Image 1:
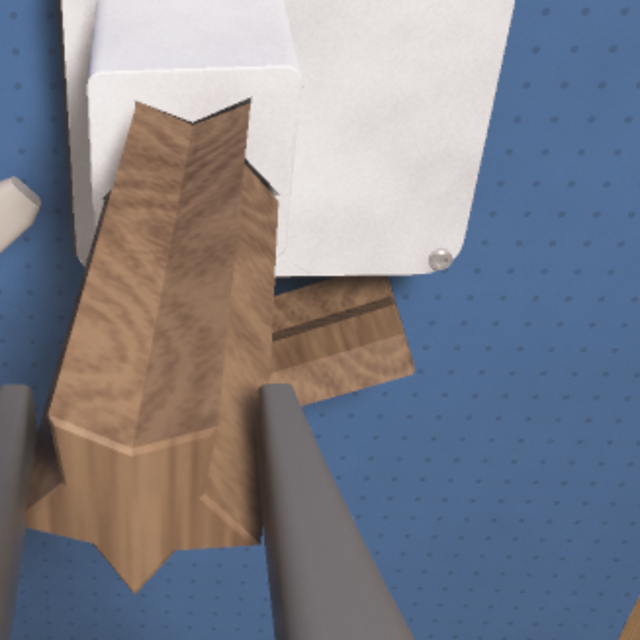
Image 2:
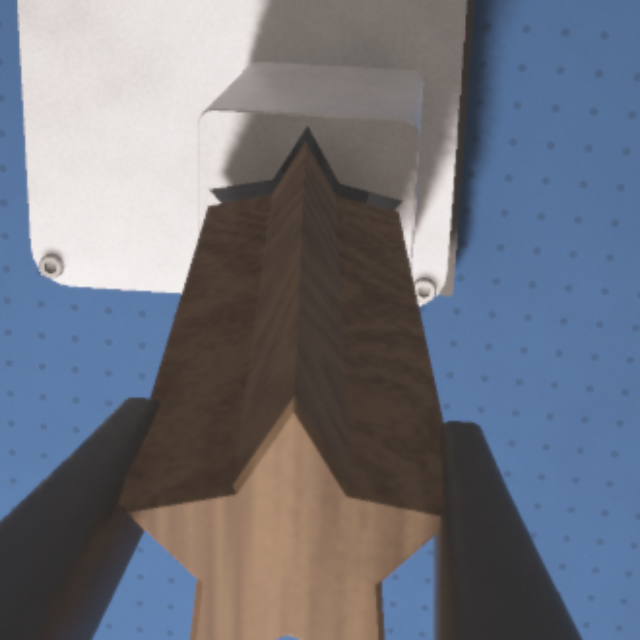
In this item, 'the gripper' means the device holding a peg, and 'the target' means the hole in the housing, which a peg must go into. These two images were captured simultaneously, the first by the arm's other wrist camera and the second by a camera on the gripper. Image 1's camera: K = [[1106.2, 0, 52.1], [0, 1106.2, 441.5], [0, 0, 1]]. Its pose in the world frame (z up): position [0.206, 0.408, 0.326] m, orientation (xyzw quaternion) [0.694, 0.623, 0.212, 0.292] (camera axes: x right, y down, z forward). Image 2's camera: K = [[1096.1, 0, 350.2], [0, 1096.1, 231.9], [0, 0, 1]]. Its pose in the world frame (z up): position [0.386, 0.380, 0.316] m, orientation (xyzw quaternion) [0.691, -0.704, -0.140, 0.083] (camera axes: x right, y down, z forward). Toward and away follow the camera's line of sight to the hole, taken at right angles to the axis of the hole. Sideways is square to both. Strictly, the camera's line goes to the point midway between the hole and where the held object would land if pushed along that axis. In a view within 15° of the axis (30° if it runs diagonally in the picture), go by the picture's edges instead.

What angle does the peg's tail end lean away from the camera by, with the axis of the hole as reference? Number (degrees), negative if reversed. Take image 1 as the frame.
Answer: -2
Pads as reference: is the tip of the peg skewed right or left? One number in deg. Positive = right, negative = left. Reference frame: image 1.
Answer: 6
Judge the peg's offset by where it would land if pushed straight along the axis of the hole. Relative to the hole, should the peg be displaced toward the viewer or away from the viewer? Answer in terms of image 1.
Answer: Away from the viewer
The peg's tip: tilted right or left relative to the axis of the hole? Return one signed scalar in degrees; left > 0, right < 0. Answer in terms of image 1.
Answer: -6
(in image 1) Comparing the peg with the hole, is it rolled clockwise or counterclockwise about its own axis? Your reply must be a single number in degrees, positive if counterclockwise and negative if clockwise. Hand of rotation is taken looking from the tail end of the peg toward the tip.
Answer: 0
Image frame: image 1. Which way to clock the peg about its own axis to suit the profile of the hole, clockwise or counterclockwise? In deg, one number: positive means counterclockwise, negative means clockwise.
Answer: 0
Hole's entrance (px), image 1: [191, 171]
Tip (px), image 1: [192, 171]
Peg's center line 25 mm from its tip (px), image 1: [181, 232]
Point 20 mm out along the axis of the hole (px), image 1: [193, 220]
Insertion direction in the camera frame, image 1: [0.07, -0.67, 0.74]
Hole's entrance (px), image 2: [304, 225]
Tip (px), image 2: [303, 236]
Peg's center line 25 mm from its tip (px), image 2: [301, 286]
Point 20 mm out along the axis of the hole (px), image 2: [291, 259]
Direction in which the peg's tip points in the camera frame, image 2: [-0.03, -0.34, 0.94]
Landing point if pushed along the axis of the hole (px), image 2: [304, 232]
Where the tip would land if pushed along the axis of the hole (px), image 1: [191, 165]
